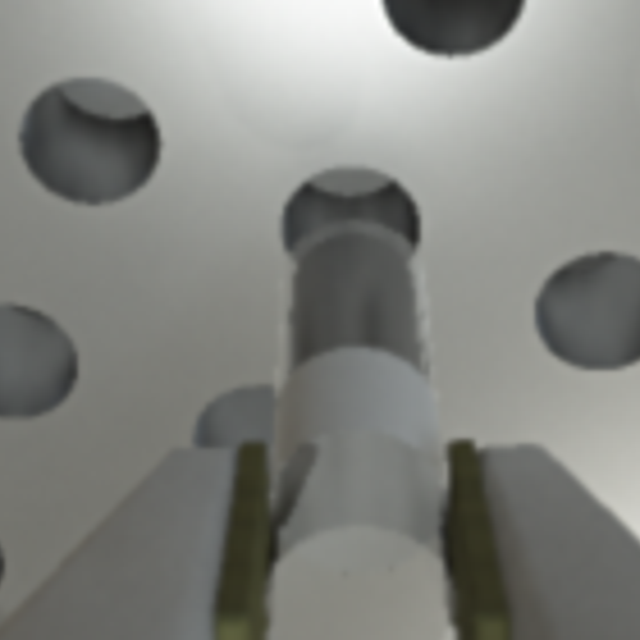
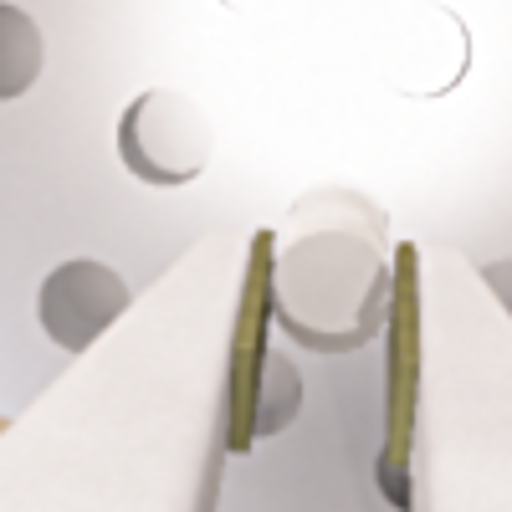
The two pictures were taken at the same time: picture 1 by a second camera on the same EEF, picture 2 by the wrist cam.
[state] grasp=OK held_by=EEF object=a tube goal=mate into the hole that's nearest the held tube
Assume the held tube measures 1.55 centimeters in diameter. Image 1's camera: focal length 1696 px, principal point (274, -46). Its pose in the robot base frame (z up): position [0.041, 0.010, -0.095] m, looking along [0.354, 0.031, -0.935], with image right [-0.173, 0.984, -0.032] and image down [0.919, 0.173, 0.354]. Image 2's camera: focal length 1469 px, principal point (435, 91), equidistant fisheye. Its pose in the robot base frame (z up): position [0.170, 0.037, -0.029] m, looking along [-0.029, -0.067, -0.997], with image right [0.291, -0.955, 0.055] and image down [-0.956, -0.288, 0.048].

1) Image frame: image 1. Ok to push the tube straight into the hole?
Yes. It's lined up and straight, so slide it straight in.
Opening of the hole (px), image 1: (350, 228)
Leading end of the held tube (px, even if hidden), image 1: (353, 277)
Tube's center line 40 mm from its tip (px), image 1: (358, 523)
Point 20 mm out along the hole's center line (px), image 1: (352, 325)
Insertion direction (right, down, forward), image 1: [0.03, -0.35, 0.93]
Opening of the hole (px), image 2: (338, 223)
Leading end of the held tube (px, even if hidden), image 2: (336, 233)
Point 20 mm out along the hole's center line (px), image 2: (336, 242)
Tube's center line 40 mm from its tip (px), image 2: (332, 278)
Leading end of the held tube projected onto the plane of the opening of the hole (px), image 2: (336, 224)
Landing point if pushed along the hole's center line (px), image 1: (352, 227)
